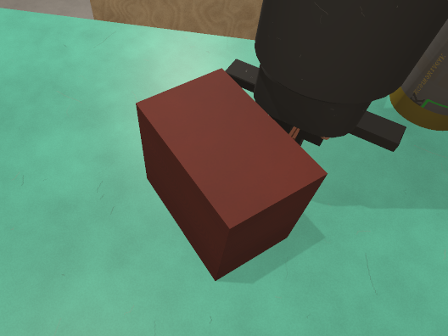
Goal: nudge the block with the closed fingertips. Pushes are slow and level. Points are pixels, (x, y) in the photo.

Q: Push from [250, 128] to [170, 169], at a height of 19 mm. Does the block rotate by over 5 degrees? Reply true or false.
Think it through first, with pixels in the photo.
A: In the photo, it goes mostly left.
The center of mass is at [218, 176]. Projected to the push's height, it's at [216, 190].
The push's line passes above the center of mass.
Pushing left, above the center of mass, turns it counterclockwise.
Answer: true
